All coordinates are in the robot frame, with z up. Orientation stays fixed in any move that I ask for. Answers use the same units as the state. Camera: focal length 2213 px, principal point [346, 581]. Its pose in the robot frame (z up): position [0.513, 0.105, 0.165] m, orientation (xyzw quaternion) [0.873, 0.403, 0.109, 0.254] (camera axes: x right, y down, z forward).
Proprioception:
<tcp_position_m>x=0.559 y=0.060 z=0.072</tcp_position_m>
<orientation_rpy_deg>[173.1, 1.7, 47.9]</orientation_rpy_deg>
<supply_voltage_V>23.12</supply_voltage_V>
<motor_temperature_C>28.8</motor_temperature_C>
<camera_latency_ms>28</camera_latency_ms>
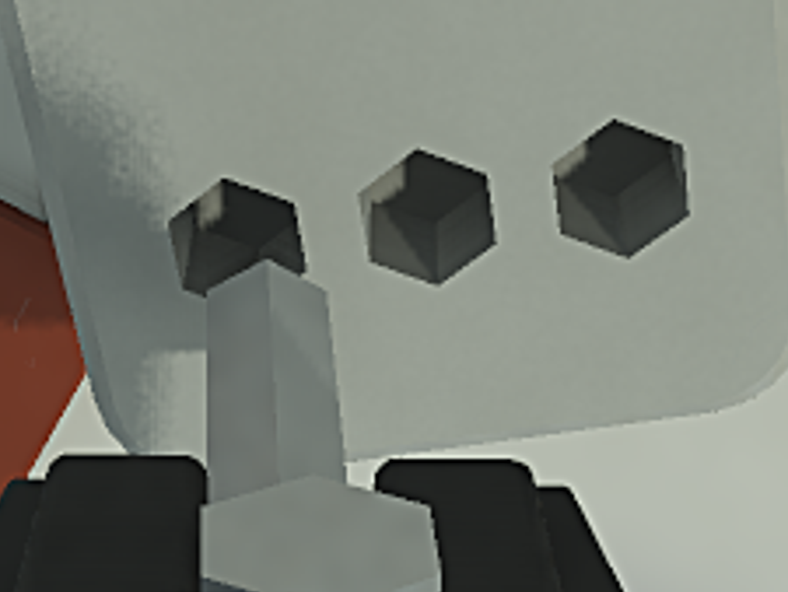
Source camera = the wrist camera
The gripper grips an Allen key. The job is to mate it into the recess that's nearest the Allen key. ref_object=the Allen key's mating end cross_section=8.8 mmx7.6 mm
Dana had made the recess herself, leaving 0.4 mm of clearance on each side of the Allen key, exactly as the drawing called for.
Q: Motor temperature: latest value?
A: 28.8 C

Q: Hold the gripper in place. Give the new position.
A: x=0.559 y=0.060 z=0.072
